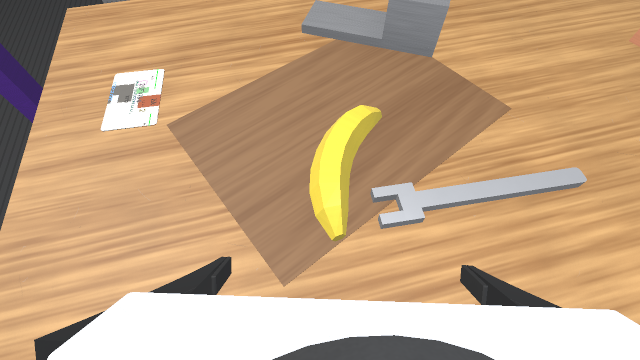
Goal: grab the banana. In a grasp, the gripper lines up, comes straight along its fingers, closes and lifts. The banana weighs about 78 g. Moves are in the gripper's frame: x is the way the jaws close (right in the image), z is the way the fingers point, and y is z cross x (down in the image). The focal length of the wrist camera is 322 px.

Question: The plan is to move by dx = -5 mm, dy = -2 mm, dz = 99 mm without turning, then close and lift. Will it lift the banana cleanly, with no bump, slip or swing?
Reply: No.
